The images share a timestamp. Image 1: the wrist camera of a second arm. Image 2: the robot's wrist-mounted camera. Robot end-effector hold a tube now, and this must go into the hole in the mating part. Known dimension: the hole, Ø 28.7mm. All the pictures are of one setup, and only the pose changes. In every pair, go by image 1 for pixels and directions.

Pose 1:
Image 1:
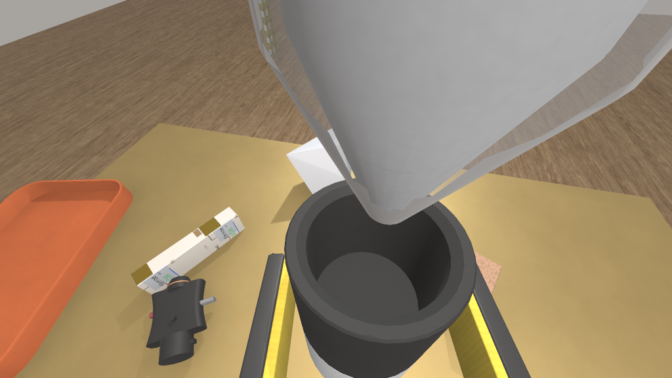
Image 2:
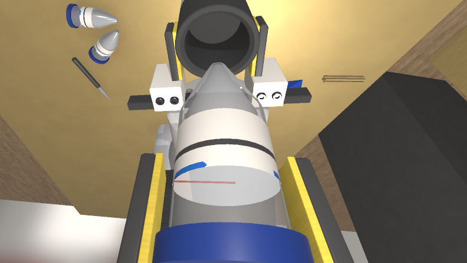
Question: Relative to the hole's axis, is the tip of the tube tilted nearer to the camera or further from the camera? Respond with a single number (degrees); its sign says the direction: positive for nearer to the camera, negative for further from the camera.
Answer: -5
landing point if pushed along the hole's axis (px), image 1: (377, 249)
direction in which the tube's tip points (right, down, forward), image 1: [0.02, 0.65, 0.76]

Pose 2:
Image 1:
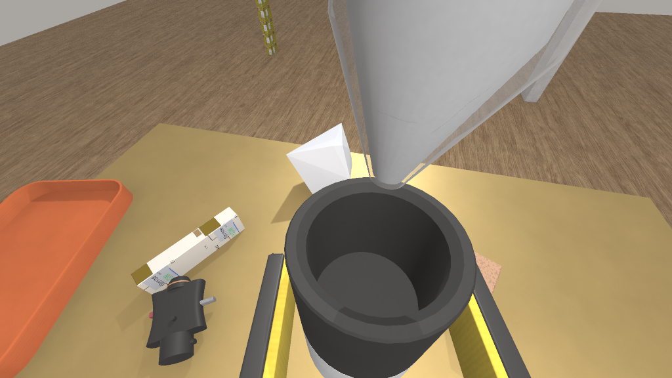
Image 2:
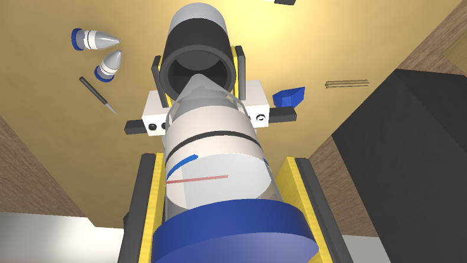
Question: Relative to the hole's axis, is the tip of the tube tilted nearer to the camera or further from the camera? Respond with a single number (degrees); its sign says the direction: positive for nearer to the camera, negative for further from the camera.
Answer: 3
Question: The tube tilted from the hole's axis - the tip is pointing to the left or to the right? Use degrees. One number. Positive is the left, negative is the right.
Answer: 6
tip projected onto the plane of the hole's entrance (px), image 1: (380, 211)
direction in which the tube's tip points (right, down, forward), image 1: [-0.12, 0.72, 0.68]

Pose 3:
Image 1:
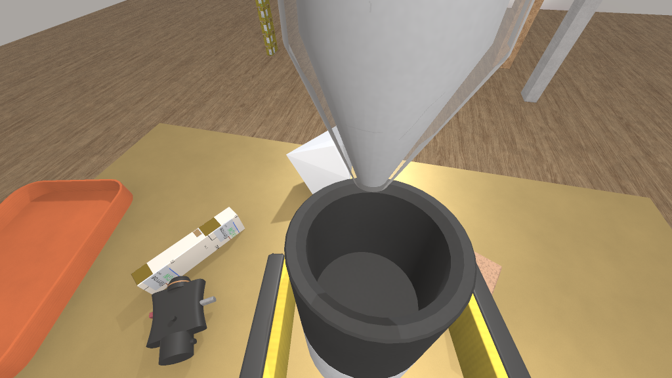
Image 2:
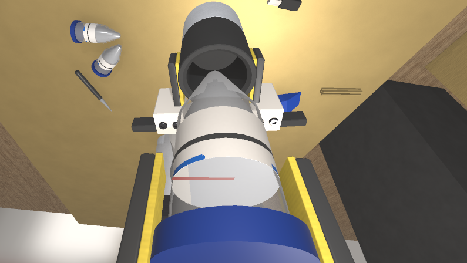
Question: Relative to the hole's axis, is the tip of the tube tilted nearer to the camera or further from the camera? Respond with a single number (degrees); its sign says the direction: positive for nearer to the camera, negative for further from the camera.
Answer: 0
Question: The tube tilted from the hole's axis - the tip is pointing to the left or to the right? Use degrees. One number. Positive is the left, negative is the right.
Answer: 0
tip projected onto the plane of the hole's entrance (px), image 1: (367, 208)
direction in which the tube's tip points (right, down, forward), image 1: [0.00, 0.72, 0.70]

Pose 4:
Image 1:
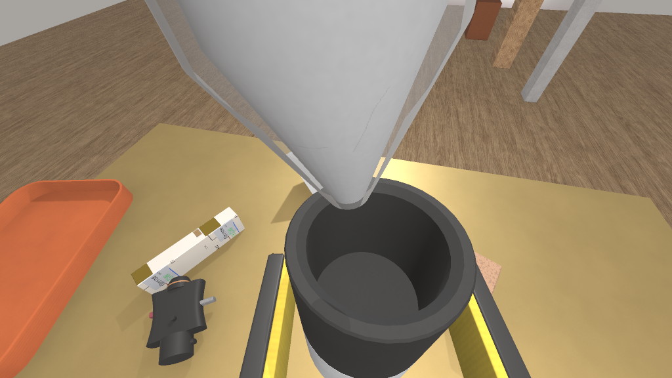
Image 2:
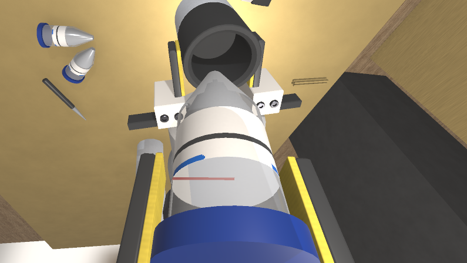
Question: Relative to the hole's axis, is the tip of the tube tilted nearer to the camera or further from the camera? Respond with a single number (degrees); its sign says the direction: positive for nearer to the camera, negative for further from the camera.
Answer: -2
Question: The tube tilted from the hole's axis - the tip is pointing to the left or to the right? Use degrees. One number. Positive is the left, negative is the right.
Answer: -9
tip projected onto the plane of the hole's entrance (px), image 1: (346, 233)
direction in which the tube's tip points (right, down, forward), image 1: [0.15, 0.70, 0.70]
